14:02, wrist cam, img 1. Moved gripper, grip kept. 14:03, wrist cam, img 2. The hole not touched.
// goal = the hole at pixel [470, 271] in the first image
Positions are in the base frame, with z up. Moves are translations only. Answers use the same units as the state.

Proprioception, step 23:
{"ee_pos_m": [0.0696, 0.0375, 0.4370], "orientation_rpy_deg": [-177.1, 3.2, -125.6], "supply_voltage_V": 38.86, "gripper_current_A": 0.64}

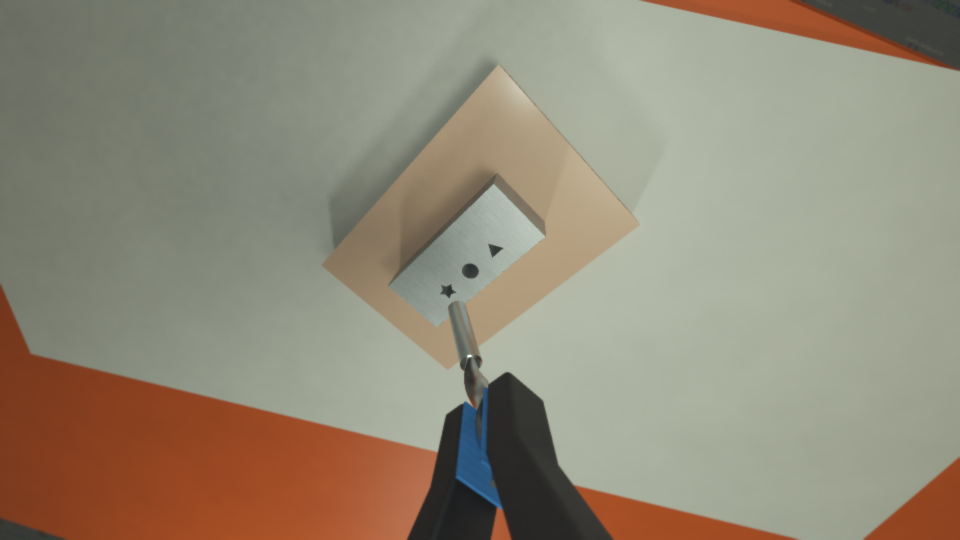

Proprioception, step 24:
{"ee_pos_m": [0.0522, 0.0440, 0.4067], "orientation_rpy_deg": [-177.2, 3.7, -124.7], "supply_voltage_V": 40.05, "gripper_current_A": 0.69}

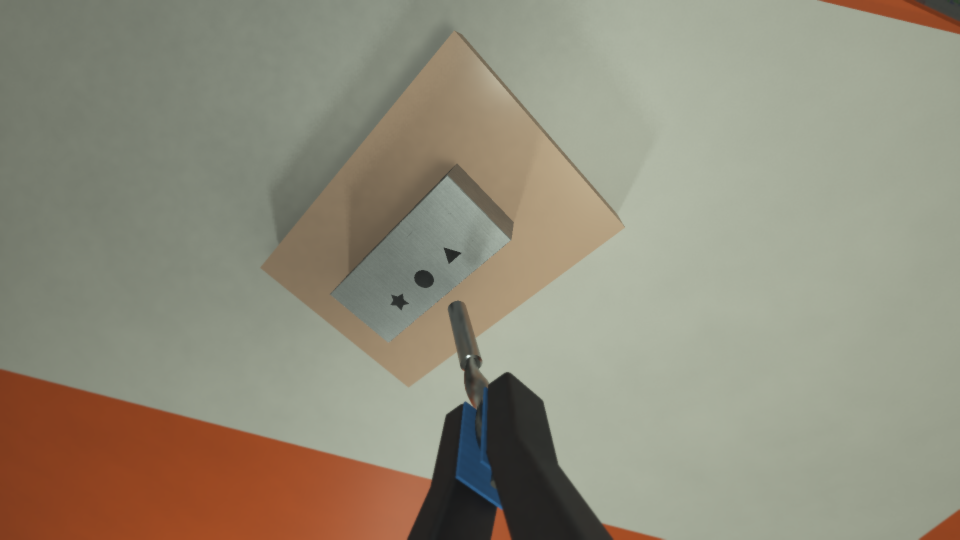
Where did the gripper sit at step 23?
[0.0696, 0.0375, 0.4370]

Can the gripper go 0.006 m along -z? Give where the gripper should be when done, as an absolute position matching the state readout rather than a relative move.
[0.0522, 0.0440, 0.4007]
